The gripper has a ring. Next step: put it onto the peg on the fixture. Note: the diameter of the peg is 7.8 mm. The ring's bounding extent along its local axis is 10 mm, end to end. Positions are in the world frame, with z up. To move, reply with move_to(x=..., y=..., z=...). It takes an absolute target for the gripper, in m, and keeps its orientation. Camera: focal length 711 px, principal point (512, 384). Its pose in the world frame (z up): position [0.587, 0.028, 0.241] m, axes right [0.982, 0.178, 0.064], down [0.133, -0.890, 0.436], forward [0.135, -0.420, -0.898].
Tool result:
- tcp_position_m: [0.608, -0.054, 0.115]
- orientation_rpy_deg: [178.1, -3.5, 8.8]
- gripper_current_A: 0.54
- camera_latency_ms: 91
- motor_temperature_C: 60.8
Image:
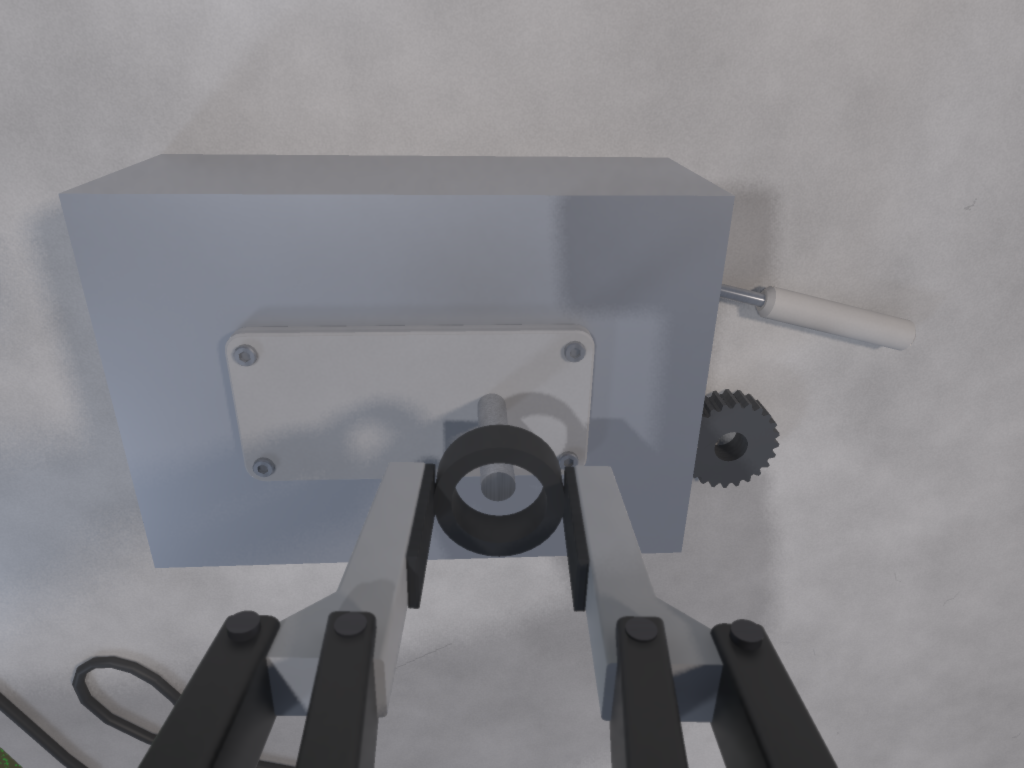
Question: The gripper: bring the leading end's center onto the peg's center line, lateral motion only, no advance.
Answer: move_to(x=0.609, y=-0.058, z=0.115)
